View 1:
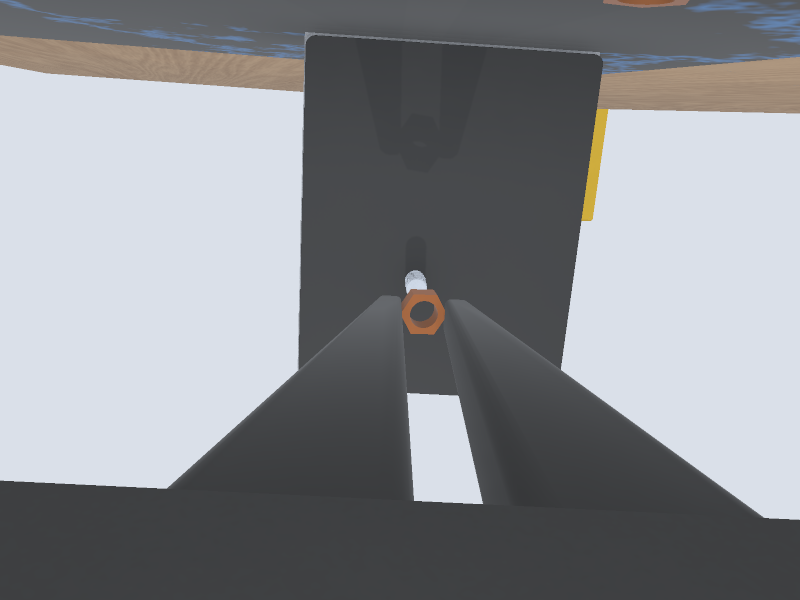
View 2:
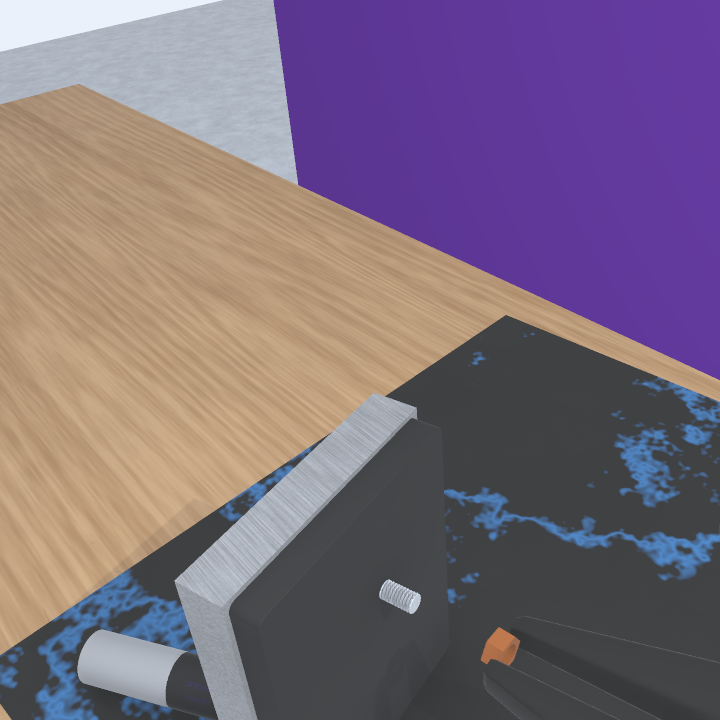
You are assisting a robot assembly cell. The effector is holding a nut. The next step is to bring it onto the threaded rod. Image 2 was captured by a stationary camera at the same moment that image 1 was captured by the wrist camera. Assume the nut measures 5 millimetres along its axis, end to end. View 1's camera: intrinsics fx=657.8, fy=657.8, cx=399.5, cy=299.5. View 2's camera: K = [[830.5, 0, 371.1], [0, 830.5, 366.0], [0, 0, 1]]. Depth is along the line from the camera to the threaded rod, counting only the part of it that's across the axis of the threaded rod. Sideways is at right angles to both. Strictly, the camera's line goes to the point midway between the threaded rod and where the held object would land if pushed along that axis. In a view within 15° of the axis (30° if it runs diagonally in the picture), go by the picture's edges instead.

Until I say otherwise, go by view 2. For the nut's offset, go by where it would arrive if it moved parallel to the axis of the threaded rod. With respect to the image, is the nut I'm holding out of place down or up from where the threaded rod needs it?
down
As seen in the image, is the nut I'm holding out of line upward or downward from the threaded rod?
downward
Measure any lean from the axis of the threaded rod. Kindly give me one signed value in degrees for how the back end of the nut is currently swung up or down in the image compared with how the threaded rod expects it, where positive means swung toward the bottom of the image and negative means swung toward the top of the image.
+5°
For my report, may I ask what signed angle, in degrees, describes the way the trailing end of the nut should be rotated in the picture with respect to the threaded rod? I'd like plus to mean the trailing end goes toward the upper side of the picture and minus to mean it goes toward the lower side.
+5°
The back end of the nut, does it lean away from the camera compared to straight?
No
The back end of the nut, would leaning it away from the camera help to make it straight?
Yes
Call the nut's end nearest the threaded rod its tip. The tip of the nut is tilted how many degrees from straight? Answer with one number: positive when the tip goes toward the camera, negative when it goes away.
-3°
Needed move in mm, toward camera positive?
1.2 mm
